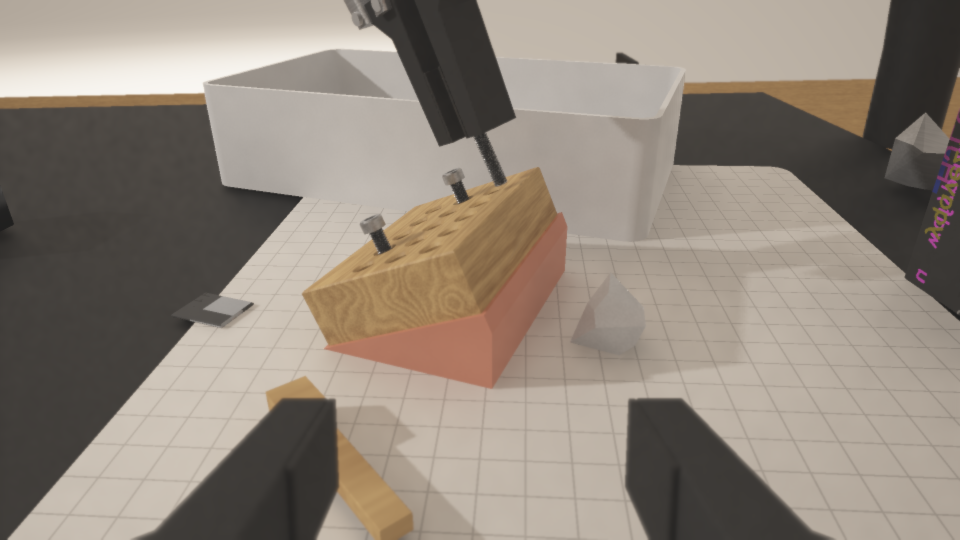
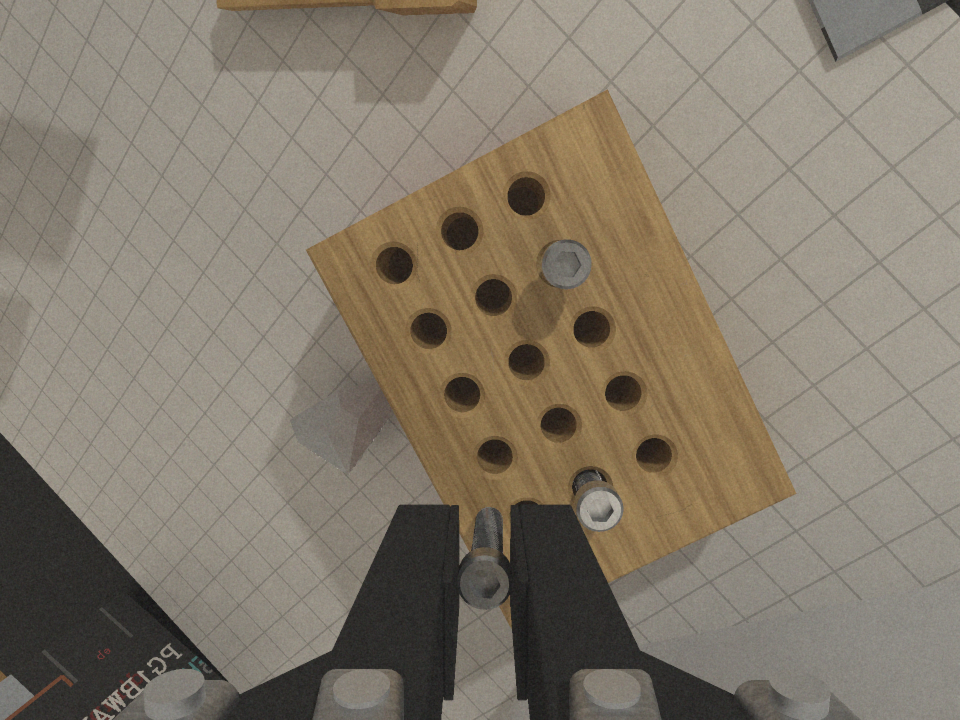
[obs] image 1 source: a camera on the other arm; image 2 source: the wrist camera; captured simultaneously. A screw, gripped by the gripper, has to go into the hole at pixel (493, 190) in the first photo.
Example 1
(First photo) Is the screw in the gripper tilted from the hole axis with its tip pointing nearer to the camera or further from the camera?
further

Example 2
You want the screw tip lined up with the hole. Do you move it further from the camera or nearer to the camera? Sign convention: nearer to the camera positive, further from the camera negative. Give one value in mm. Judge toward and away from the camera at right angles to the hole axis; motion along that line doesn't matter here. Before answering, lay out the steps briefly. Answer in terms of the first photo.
The first photo: tip at [501, 183], hole at [493, 190]
The second photo: tip at [489, 519], hole at [527, 518]
Let g be the gap along the axis, d the offset away from the first photo's camera, and s the offset to the right in the first photo
s ≈ 3.5 mm
In the first photo it looks 1.1 mm out along the axis: 0.98 g + 0.18 d = 1.1
In the second photo it looks -6.7 mm across the axis (right is positive): 0.7 d - 0.71 s = -6.7
Solving: g = 2.2 mm, d = -6.0 mm
Answer: -6.0
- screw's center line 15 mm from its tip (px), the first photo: [483, 144]
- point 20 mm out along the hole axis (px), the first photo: [471, 138]
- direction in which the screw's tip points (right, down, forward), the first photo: [0.41, 0.85, 0.33]
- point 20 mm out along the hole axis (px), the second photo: [533, 566]
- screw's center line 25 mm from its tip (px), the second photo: [485, 573]
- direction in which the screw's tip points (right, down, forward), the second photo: [0.03, -0.09, 1.00]
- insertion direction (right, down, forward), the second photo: [0.01, -0.15, 0.99]
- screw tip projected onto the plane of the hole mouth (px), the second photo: [489, 515]
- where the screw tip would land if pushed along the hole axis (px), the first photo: [503, 189]

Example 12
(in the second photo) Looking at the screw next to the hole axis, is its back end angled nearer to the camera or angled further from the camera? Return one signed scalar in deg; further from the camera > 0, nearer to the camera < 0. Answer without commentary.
-4

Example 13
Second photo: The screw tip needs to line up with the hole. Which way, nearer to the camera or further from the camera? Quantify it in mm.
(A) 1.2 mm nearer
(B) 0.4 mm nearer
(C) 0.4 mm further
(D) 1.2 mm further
D
